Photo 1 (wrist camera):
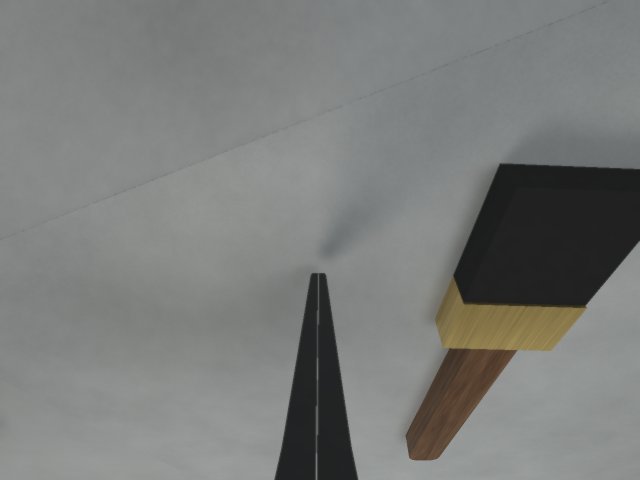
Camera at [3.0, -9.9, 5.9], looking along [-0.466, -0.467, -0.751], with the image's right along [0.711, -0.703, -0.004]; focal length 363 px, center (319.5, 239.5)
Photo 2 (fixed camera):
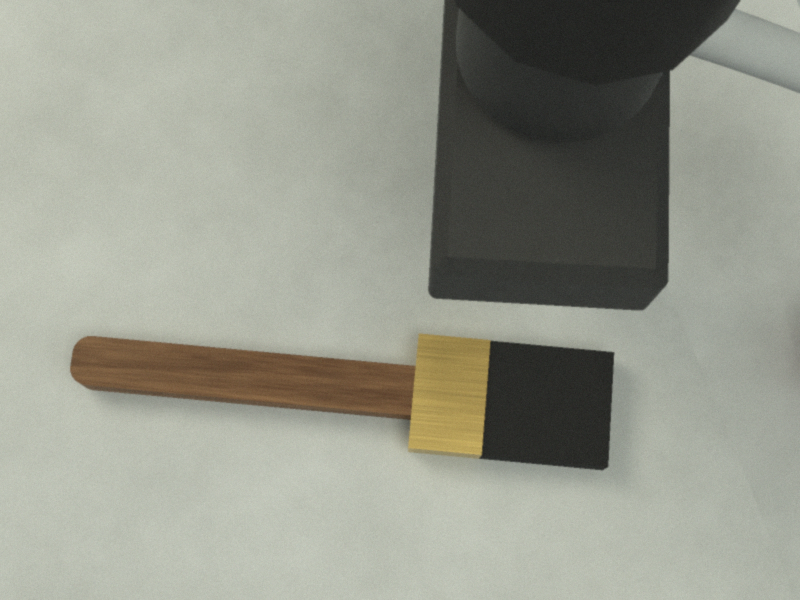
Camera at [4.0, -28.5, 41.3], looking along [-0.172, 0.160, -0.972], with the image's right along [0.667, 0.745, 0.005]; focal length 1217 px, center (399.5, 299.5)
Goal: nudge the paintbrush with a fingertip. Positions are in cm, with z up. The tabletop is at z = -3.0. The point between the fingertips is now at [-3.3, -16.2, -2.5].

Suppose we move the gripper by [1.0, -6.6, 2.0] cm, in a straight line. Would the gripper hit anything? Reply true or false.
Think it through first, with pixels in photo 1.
Path of the gripper's tip: [318, 276] to [464, 390]
Height above the table: 0.5 cm to 2.5 cm
Nothing is in the way.
Answer: false

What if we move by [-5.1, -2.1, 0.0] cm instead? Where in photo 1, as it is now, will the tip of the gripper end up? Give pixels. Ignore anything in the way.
[268, 357]
